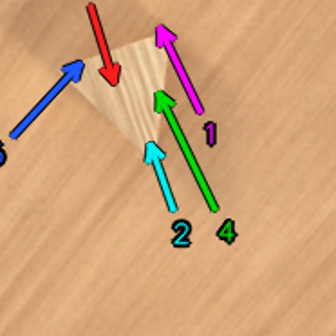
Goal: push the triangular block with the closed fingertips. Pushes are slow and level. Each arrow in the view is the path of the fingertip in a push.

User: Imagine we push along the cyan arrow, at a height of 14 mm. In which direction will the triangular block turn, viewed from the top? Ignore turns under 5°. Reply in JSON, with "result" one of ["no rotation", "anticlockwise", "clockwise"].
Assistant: {"result": "no rotation"}
